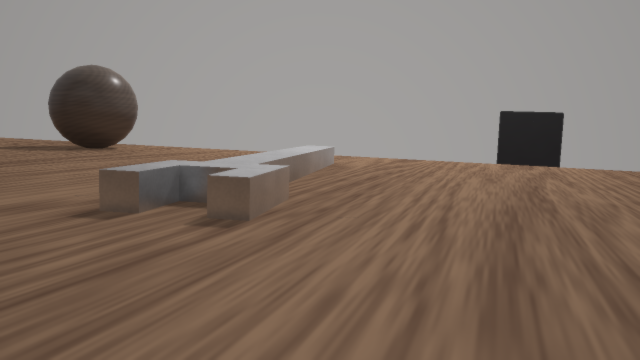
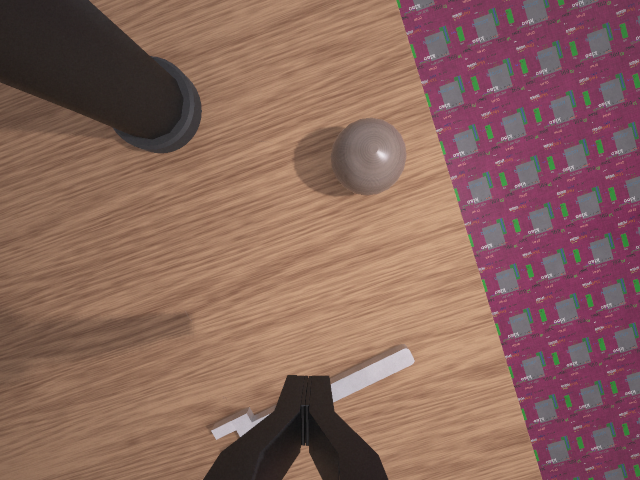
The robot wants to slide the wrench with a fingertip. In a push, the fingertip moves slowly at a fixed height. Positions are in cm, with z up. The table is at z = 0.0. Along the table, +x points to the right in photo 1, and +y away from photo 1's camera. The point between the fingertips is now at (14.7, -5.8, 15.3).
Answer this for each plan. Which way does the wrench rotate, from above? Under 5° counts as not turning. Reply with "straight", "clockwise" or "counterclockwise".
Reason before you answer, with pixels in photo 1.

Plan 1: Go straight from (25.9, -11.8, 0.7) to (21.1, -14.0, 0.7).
Center of mass: (274, 166)
Path: (351, 165) to (245, 165)
Looking along the push, its line passes 0.3 cm left of the center of mass.
That leaves almost no lever to turn it.
Answer: straight
